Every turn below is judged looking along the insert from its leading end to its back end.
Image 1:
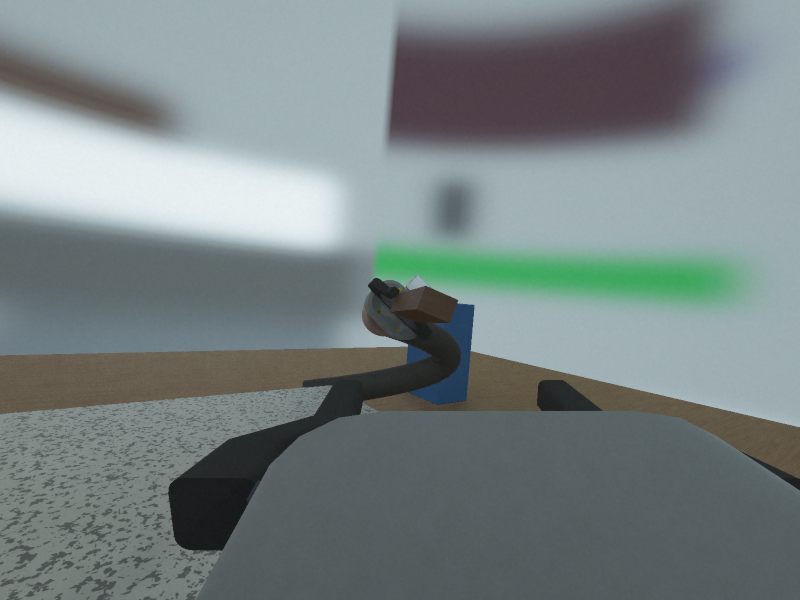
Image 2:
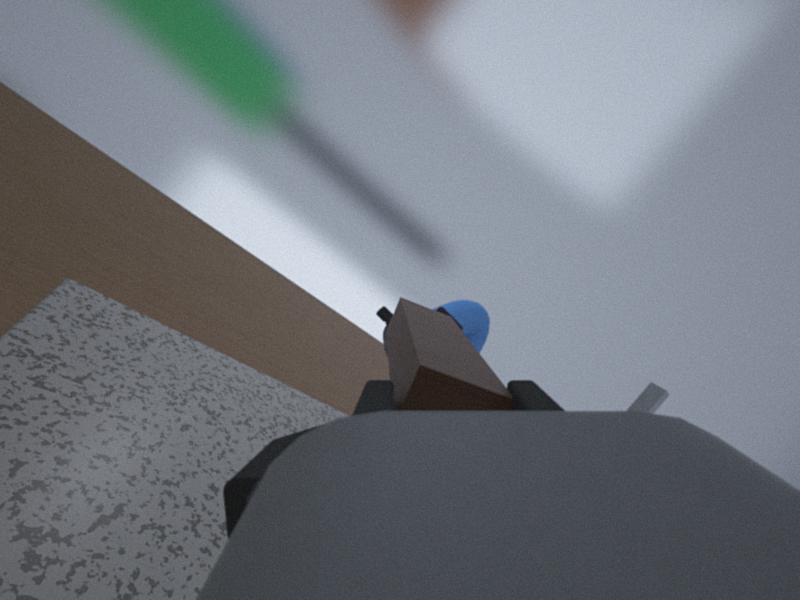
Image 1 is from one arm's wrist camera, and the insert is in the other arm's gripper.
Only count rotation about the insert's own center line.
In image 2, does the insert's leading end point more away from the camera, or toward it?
Away
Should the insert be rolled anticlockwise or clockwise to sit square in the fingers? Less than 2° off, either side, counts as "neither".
Clockwise
